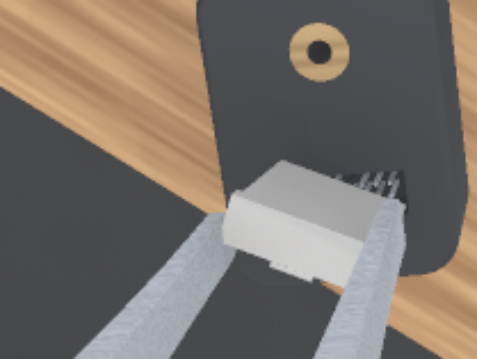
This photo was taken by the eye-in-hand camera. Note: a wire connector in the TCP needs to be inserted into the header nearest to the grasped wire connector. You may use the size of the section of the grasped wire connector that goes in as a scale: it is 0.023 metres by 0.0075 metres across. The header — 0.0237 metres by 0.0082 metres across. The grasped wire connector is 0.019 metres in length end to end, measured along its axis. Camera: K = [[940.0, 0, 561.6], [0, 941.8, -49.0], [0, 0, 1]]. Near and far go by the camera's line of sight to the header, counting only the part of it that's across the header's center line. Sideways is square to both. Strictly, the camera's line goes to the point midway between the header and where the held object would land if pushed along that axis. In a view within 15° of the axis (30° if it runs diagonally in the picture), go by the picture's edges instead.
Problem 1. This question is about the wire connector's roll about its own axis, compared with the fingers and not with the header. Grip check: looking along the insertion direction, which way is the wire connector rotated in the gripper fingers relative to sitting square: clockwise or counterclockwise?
Clockwise
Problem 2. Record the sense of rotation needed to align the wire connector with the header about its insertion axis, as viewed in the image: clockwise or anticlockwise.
anticlockwise
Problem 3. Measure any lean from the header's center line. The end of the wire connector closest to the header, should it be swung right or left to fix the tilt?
It should be swung left.
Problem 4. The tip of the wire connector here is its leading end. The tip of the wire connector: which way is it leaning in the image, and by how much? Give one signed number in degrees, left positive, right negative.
-7°
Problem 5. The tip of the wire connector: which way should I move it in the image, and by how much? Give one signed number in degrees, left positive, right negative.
7°
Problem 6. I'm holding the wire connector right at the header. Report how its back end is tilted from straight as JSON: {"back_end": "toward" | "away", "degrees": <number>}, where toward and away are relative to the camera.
{"back_end": "toward", "degrees": 3}
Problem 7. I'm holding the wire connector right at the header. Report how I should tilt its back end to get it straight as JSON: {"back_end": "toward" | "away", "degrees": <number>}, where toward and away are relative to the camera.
{"back_end": "away", "degrees": 3}
